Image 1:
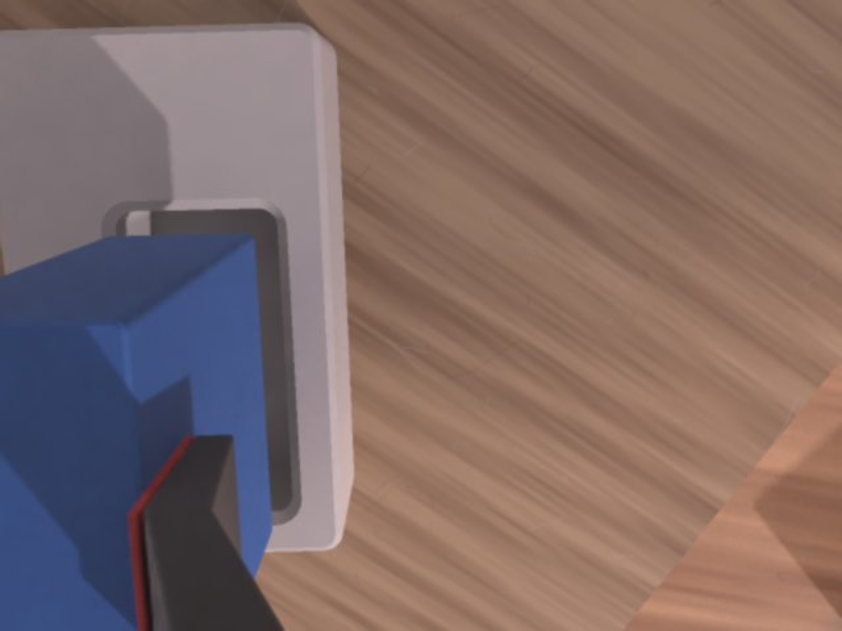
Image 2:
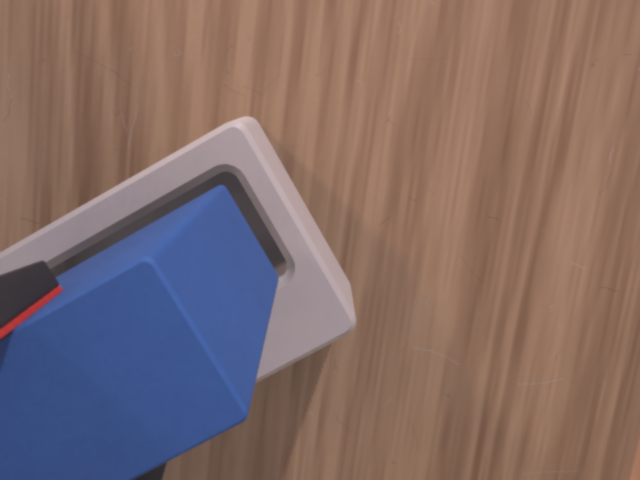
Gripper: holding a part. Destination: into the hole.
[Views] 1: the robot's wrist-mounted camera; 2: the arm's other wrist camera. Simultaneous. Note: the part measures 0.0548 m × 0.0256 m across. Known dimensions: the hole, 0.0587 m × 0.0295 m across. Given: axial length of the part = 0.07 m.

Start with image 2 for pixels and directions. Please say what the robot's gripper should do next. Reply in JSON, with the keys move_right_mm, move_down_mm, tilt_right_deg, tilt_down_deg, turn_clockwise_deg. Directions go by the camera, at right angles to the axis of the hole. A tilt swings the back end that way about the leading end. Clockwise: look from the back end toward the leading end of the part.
{"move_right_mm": -0.7, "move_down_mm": 0.5, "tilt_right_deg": 0, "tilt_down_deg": 0, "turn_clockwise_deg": 0}
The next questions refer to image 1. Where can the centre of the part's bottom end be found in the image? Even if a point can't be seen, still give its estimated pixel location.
(190, 391)
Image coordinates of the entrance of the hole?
(204, 369)
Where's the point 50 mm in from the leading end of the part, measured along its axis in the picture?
(91, 506)
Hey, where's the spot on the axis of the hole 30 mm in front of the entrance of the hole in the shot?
(160, 419)
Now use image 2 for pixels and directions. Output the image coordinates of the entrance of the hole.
(157, 278)
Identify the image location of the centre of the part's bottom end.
(149, 289)
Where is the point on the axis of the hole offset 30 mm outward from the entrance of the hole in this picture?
(124, 316)
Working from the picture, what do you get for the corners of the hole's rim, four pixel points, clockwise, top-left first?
(23, 284), (230, 167), (291, 273), (89, 383)
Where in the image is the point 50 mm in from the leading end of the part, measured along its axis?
(75, 374)
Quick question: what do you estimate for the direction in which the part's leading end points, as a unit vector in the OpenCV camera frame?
[0.00, -0.20, 0.98]
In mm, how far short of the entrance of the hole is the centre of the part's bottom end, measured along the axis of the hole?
11.4 mm
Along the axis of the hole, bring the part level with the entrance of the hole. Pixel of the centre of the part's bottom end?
(160, 276)
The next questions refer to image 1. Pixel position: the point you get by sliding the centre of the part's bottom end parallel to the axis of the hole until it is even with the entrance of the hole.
(205, 373)
